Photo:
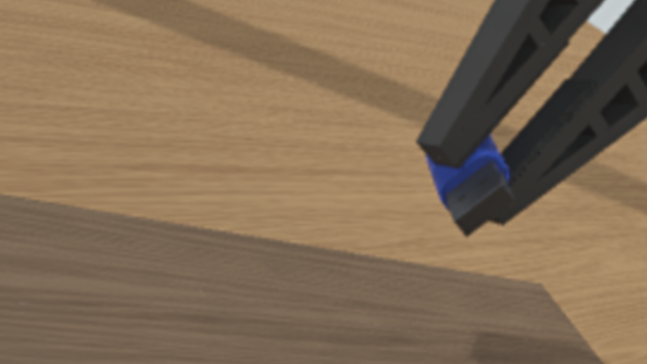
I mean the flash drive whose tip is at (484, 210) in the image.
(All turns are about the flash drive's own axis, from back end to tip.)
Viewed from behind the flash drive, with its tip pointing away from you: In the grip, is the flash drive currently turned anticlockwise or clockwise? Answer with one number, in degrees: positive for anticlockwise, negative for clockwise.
1

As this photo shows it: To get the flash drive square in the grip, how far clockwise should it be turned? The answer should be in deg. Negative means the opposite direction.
-1
